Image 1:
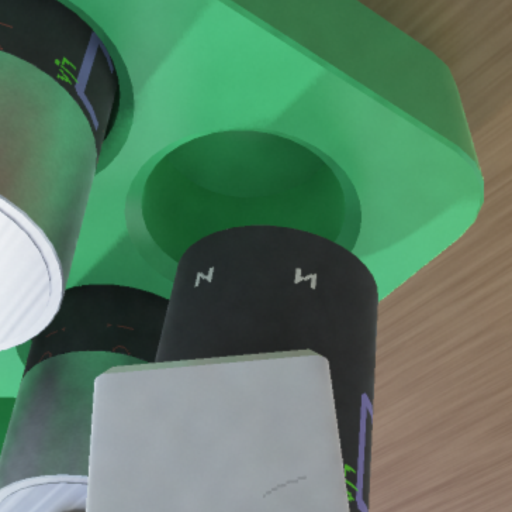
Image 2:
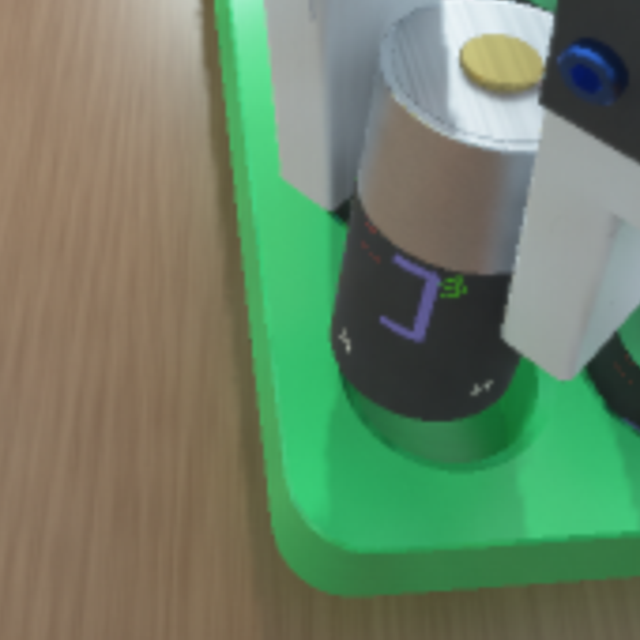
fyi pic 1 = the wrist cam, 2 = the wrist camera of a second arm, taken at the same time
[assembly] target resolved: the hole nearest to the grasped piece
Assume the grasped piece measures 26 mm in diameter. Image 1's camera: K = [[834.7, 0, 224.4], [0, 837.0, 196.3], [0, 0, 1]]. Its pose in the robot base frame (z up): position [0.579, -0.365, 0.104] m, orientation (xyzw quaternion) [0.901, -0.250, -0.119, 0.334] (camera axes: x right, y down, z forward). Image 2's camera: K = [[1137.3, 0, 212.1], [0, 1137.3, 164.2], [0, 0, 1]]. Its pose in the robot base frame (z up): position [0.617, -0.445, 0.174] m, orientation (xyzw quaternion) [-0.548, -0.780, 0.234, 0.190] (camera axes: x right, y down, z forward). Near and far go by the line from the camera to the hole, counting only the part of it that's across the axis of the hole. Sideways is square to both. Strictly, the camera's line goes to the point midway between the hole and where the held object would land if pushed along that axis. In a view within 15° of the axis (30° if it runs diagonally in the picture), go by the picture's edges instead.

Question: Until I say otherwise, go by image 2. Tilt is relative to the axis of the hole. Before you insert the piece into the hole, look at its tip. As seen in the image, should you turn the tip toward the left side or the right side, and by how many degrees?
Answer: The left side, 5 degrees
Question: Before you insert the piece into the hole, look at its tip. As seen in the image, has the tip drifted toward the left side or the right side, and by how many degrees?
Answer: The right side, 5 degrees
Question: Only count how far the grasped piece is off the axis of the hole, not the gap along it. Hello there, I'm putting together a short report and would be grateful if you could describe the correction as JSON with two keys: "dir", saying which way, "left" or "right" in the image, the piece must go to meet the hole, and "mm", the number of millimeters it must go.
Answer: {"dir": "right", "mm": 4}
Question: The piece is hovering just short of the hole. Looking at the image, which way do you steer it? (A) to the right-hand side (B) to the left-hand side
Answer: A
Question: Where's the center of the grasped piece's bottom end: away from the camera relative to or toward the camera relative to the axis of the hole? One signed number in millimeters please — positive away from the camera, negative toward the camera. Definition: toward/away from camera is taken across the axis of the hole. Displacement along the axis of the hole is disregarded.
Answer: -3
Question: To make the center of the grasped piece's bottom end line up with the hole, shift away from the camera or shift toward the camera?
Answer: Away
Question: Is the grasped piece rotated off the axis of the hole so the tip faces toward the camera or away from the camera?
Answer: Toward
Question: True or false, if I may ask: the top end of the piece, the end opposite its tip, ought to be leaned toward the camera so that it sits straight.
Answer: True
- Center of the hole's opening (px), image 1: (242, 222)
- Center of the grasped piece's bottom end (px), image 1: (276, 287)
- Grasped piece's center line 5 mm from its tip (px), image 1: (271, 319)
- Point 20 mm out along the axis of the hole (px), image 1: (237, 339)
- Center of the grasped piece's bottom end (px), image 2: (422, 342)
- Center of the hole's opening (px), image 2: (446, 366)
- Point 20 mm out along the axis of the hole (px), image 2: (478, 301)
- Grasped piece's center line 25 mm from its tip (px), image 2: (456, 222)
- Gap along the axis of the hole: 9 mm
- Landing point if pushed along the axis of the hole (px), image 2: (410, 370)
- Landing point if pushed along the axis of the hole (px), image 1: (276, 238)
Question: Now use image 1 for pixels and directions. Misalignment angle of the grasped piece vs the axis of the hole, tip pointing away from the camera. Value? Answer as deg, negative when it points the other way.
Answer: -8
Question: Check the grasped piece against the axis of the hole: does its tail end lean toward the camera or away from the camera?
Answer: Away
